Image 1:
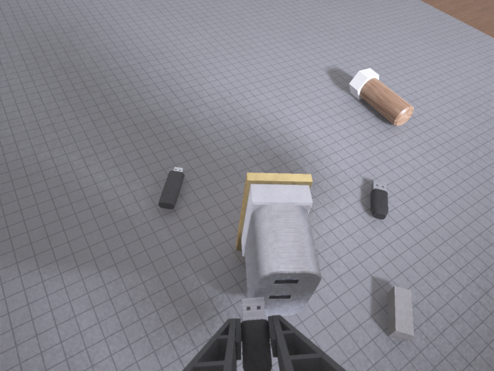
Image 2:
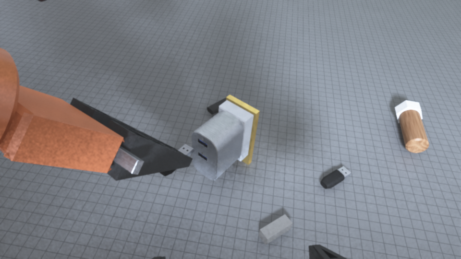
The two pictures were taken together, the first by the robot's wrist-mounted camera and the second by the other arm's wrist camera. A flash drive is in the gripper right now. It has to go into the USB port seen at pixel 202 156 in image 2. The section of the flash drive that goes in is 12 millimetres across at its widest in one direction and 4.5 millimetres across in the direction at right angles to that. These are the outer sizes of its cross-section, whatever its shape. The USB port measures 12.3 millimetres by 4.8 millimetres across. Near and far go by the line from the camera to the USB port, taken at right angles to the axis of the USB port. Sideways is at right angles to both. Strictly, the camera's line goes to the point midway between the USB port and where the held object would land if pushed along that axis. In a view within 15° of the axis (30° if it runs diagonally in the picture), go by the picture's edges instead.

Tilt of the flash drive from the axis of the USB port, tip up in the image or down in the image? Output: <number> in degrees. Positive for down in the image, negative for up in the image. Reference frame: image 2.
-3
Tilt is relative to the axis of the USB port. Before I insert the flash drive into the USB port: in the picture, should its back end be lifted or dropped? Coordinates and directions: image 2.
Lifted
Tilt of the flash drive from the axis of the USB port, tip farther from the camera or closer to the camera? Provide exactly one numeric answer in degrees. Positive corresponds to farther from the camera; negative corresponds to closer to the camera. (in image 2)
-4
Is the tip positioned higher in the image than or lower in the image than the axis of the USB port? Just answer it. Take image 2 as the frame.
Higher
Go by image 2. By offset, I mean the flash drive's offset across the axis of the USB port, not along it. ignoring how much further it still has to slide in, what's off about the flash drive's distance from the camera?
it's too far
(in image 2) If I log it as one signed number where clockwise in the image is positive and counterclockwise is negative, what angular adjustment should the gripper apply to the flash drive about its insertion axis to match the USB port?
8°
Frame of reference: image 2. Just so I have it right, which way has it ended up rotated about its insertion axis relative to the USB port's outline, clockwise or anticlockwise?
Anticlockwise
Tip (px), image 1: [252, 298]
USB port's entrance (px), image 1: [279, 297]
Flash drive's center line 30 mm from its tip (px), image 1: [257, 360]
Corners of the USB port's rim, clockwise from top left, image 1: [269, 295], [291, 295], [289, 298], [268, 299]
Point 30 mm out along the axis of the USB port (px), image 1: [287, 355]
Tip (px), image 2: [189, 147]
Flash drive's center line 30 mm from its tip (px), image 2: [168, 166]
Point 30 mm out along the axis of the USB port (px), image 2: [181, 174]
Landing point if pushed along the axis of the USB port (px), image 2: [191, 146]
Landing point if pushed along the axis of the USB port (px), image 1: [252, 294]
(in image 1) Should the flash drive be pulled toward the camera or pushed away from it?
pushed
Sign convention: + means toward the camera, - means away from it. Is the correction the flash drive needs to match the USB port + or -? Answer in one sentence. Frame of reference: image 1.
The correction is -.
